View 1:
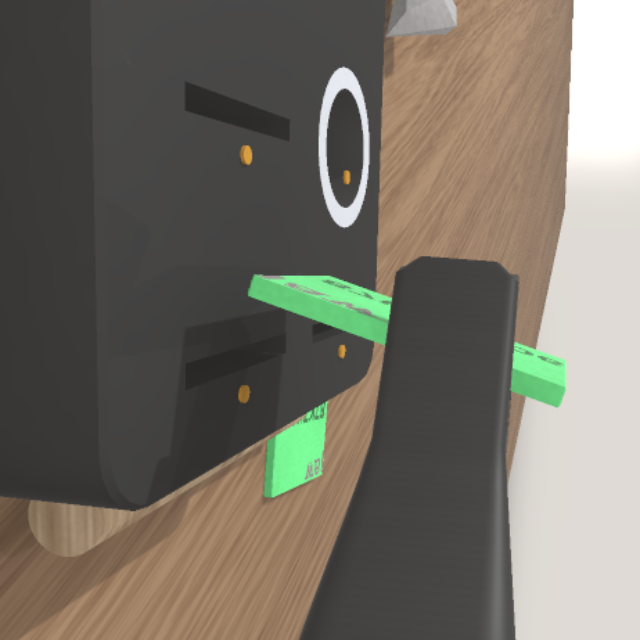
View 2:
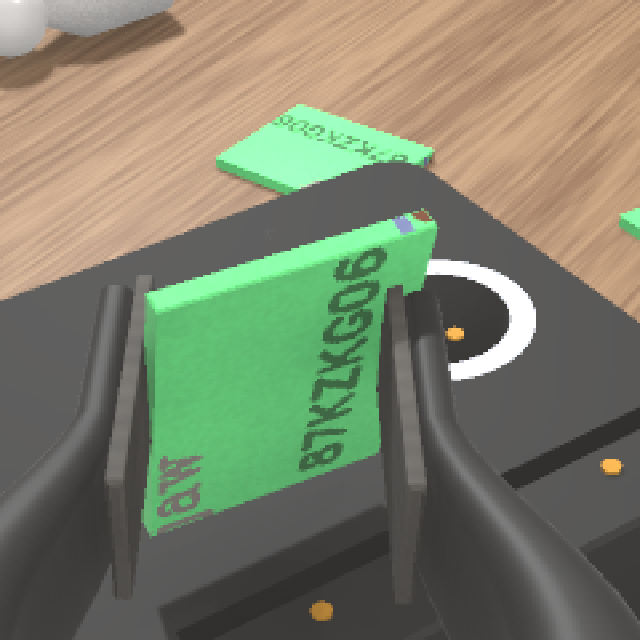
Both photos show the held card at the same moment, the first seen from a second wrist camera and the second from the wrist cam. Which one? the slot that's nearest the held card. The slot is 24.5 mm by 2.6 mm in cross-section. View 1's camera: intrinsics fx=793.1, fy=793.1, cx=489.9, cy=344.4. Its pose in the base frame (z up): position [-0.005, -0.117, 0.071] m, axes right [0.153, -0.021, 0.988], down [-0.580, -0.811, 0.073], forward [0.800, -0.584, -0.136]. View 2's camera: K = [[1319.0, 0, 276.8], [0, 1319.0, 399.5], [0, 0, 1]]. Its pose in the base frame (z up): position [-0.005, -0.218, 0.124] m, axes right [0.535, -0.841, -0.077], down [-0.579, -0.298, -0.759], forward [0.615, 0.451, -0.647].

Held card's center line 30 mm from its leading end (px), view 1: (545, 375)

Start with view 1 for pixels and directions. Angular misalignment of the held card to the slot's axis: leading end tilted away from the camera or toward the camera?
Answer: Toward

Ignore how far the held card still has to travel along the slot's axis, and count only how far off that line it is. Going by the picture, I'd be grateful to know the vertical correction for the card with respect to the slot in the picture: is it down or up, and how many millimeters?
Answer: Down, 9 mm

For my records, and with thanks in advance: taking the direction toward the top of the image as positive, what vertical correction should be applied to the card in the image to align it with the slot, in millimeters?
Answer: -9 mm
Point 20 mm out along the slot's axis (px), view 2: (283, 423)

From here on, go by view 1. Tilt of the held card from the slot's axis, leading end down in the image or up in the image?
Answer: Up

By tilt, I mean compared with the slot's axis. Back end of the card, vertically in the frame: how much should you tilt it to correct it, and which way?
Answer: 16°, up
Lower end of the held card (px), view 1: (291, 283)
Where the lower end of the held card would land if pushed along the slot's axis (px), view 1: (249, 280)
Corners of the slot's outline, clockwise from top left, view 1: (185, 363), (286, 333), (286, 353), (185, 390)
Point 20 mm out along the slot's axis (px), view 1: (416, 371)
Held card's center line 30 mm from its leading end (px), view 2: (294, 275)
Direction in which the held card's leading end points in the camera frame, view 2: [-0.09, 0.59, 0.80]
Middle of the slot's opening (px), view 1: (242, 357)
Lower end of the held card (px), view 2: (262, 486)
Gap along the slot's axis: 5 mm

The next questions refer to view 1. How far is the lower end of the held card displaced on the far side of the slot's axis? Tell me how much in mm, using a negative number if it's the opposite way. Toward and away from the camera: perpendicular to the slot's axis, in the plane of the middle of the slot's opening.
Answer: 0

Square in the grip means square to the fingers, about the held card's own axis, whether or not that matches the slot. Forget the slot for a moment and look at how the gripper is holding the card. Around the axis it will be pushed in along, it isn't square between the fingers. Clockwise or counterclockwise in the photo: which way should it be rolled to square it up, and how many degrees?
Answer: clockwise, 27 degrees

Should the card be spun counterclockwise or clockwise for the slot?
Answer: Counterclockwise

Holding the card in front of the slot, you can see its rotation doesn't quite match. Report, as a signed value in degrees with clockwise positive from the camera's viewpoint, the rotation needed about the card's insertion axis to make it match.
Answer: -3 degrees
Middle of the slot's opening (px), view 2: (299, 584)
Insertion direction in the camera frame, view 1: [-0.99, -0.07, 0.14]
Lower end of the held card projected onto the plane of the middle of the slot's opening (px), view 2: (267, 523)
